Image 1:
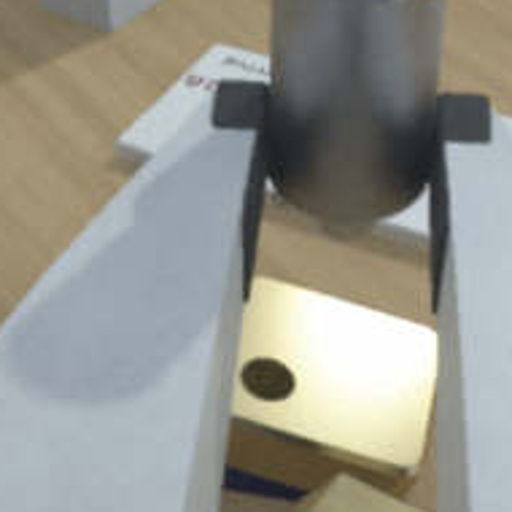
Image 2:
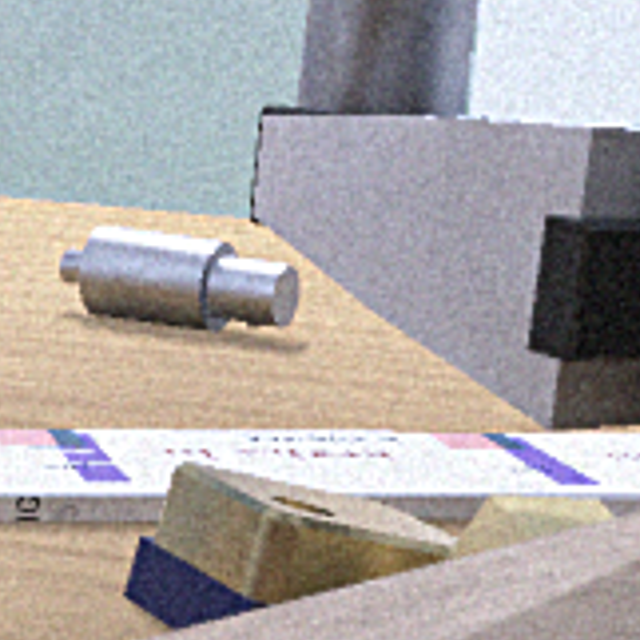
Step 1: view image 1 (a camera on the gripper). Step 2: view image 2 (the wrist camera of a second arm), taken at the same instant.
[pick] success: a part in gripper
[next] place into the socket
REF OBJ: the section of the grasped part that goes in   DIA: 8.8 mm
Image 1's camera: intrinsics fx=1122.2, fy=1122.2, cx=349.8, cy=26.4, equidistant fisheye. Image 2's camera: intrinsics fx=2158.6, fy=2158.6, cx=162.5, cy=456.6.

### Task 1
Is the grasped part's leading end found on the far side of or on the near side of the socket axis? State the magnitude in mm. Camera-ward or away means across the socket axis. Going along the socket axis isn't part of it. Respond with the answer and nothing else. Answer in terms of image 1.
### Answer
Far side, 7.1 mm

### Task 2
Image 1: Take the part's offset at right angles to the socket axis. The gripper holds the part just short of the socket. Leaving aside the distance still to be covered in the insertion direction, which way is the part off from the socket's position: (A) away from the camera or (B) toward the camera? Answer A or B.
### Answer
A

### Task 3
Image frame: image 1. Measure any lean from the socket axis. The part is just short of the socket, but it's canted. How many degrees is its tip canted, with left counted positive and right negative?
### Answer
-12.0°

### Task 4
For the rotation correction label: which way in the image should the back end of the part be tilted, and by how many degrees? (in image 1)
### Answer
Right, 12.0°
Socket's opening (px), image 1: (268, 379)
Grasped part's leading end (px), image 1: (345, 221)
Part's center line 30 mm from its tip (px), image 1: (355, 48)
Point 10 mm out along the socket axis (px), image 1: (281, 339)
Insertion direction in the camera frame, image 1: [-0.26, 0.81, 0.52]
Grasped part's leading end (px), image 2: (359, 280)
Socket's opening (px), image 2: (302, 506)
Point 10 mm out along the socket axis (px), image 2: (323, 434)
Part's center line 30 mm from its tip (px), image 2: (386, 56)
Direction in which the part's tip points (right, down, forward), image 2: [-0.10, 0.97, 0.24]
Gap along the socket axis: 30.8 mm
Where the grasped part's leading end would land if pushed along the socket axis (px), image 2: (297, 497)
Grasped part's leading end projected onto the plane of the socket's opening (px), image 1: (297, 354)
